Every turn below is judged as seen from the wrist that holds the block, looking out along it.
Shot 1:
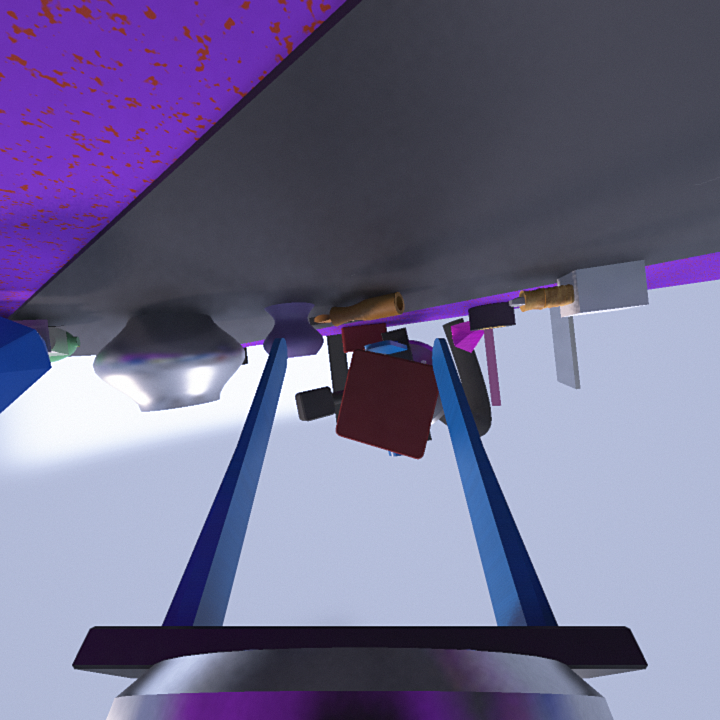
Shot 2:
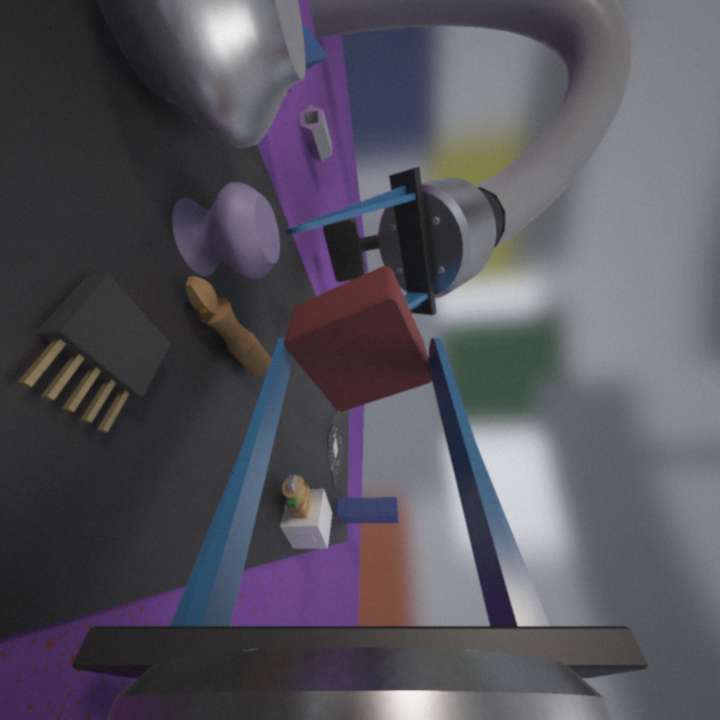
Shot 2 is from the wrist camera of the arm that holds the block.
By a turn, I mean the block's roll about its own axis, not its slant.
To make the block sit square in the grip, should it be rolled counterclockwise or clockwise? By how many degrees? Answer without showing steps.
26° clockwise
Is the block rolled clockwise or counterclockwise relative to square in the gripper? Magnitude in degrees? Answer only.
26° counterclockwise
